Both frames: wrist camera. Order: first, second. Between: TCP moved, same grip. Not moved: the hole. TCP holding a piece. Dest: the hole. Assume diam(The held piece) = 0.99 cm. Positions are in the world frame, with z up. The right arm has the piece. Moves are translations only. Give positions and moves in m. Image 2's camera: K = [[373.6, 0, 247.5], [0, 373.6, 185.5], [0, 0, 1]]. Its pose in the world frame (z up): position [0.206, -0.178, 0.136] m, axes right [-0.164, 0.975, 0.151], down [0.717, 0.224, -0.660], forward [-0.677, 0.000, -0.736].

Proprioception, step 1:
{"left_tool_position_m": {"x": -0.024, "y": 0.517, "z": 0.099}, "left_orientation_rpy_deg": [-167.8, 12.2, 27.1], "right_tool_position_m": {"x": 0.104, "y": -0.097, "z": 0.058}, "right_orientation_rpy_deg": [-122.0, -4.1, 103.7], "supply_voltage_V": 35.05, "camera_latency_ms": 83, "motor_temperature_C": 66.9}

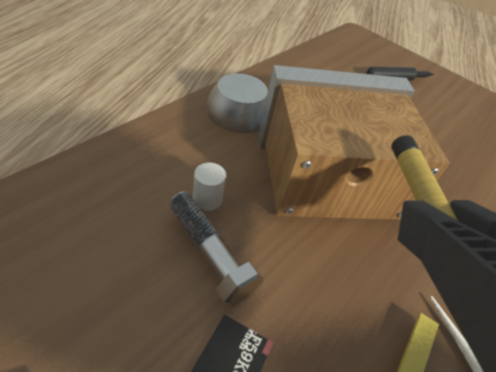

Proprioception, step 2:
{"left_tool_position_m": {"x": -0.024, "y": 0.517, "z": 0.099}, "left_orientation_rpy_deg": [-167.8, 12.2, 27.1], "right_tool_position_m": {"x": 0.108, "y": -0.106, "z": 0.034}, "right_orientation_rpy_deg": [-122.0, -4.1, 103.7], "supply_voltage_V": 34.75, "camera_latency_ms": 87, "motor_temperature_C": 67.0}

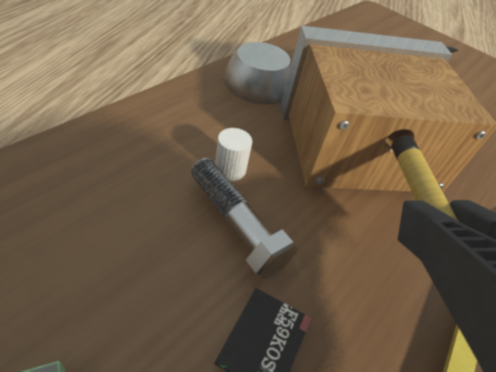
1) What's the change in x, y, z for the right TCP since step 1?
{"x": 0.004, "y": -0.009, "z": -0.024}
